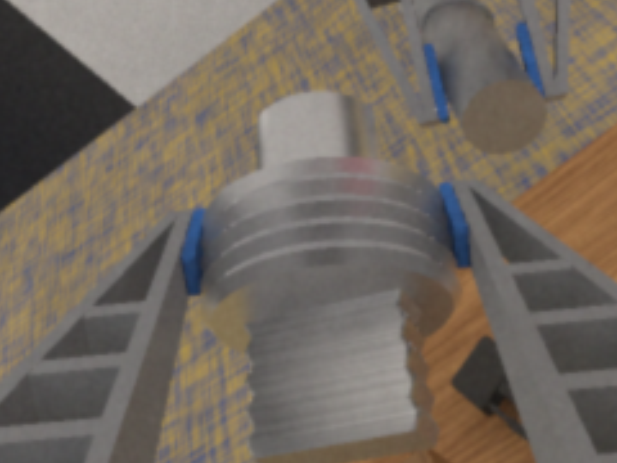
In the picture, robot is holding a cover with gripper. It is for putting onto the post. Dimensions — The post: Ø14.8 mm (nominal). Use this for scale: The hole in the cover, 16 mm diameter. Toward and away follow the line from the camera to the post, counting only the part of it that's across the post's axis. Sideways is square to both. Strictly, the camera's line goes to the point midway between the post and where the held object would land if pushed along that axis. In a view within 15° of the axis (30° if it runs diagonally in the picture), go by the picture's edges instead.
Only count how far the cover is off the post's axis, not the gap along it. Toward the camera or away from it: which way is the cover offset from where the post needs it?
Toward
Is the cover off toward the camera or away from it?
toward
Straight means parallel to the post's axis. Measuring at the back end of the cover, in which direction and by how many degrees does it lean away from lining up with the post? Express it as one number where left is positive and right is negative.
+9°
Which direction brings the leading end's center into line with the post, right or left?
Right
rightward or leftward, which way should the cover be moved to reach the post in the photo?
rightward
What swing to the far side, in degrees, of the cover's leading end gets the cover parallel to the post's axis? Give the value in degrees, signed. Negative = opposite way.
+22
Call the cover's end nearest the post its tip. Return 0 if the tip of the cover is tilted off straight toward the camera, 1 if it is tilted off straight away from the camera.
0
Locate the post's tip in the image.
[504, 118]
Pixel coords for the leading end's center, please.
[315, 126]
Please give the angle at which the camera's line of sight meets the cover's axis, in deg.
55°
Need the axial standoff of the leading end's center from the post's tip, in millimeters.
7 mm
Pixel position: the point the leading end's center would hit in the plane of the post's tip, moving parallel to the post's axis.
[311, 103]
